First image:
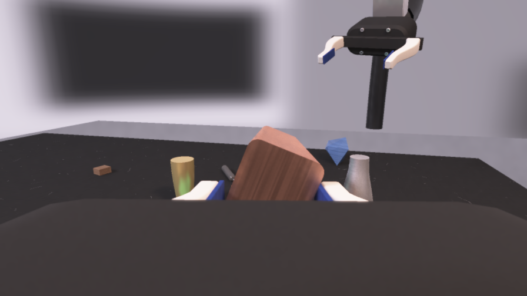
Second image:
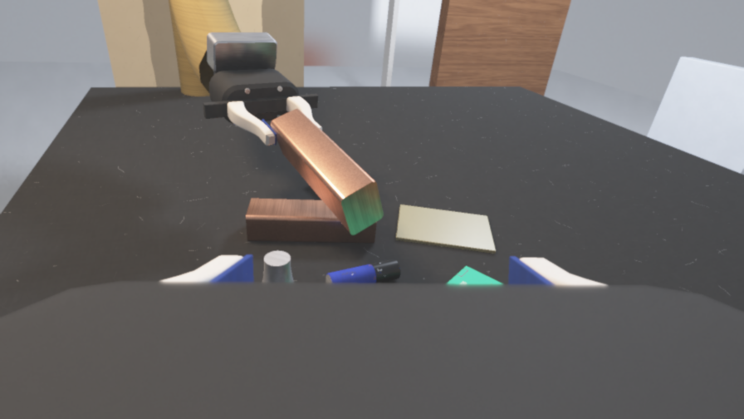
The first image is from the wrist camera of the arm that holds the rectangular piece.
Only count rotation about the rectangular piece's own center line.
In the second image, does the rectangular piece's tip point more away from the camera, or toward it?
Toward
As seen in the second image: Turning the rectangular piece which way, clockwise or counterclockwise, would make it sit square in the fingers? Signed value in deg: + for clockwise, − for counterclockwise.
22
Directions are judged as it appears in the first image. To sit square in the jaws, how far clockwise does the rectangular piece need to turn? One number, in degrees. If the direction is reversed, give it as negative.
-22
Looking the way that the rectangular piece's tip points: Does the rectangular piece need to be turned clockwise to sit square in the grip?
No
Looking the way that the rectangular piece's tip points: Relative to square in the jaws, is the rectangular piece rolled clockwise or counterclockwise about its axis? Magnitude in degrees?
Clockwise, 22 deg
